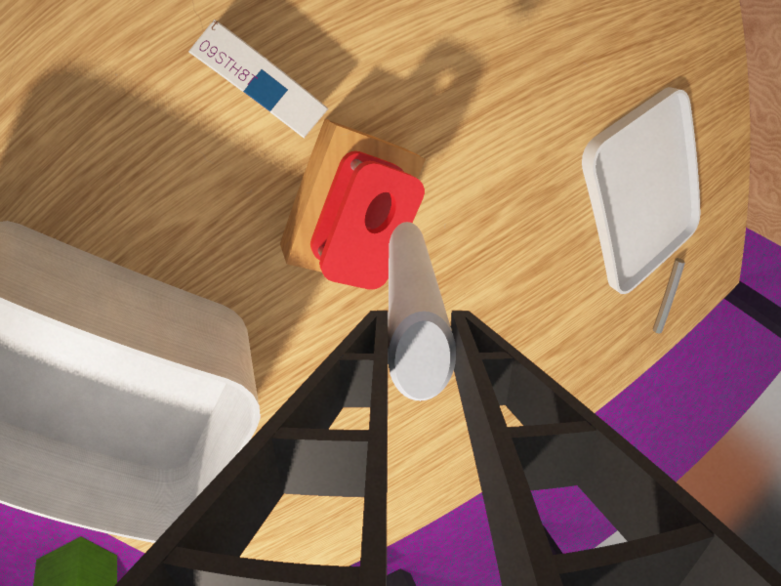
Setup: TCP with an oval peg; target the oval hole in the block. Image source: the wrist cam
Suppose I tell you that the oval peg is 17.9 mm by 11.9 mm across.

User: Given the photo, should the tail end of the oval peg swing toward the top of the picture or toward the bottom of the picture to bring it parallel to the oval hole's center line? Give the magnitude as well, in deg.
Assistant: Down, 9.8 degrees
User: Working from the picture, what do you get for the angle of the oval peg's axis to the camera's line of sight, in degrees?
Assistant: 15.1 degrees
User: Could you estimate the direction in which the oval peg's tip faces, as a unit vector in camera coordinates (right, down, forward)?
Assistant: [0.00, -0.36, 0.93]
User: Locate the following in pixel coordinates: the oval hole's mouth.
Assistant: [380, 213]
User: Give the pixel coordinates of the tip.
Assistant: [406, 247]
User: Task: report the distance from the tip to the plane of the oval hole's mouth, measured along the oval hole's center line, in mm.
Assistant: 36.7 mm
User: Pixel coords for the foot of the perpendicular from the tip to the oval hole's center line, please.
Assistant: [416, 248]
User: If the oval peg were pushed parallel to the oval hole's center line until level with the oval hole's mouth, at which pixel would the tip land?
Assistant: [372, 211]
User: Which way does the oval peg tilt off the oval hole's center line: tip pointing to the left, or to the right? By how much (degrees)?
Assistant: Right, 19.7 degrees
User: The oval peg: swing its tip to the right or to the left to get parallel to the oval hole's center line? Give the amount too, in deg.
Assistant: Left, 19.7 degrees
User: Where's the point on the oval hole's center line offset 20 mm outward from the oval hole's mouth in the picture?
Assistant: [398, 230]
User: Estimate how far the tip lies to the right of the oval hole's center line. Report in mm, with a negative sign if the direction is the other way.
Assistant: -3.3
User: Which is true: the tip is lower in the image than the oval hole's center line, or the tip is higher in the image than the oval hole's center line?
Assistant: Higher
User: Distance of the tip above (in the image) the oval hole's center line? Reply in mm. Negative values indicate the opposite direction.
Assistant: 1.0
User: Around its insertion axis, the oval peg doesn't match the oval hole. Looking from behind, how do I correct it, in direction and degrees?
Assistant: Clockwise by 22.0°
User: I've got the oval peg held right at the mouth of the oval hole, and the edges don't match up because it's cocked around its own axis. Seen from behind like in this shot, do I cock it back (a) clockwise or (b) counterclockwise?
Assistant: a
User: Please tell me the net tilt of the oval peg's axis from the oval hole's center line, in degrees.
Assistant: 22.2 degrees
